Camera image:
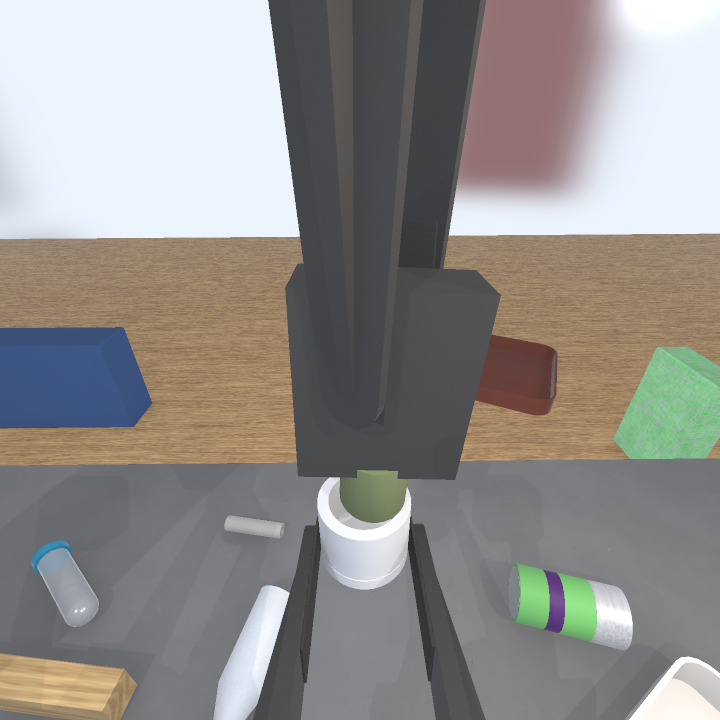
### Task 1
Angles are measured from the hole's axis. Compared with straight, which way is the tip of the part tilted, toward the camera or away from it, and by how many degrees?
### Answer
Away from the camera, 3°
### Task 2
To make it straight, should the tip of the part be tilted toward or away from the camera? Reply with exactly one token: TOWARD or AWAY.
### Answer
TOWARD
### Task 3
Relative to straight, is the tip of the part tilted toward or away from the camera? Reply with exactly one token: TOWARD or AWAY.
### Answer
AWAY
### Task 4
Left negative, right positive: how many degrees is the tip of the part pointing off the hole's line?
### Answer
-3°
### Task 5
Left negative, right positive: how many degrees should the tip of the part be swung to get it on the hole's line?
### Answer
3°
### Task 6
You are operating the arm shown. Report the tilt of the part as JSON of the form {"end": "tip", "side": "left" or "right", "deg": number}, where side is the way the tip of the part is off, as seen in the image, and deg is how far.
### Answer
{"end": "tip", "side": "left", "deg": 3}
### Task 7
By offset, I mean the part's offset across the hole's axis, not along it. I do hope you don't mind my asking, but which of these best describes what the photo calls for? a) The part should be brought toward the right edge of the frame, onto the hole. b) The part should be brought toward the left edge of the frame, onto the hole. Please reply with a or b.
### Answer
b
